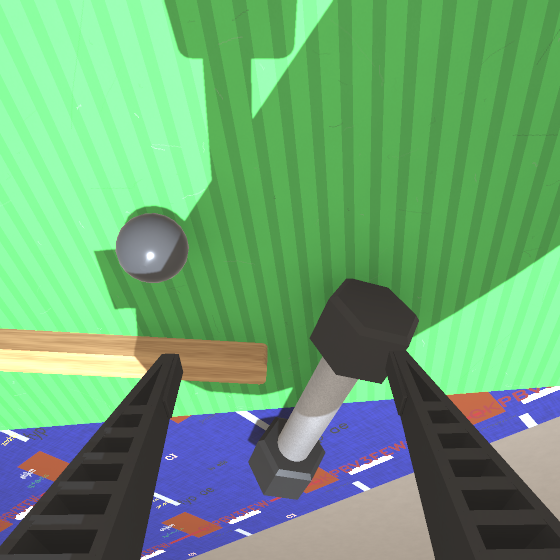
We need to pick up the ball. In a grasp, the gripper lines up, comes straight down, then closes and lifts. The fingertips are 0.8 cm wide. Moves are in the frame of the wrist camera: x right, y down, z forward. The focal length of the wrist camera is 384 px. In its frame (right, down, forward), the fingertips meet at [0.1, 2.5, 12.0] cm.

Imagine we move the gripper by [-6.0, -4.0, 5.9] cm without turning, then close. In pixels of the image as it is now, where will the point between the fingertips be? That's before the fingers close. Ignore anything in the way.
[153, 249]

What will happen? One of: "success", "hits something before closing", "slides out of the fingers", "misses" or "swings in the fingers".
success

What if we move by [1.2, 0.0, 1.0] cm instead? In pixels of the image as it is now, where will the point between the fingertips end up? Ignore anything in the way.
[320, 355]

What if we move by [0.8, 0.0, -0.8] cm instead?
[310, 366]

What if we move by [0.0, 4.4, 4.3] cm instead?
[282, 443]

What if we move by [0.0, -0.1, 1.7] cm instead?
[283, 348]

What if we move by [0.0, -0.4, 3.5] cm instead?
[283, 334]

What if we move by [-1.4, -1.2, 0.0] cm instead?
[239, 324]
